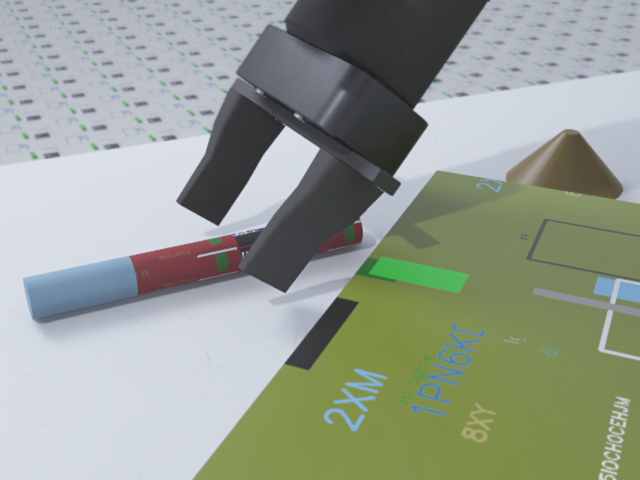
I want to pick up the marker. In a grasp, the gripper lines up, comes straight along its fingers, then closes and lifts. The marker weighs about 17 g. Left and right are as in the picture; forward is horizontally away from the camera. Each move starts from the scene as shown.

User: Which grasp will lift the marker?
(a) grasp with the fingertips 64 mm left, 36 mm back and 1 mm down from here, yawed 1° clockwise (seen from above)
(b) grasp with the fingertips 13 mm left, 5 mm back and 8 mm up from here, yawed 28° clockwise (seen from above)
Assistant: (a)
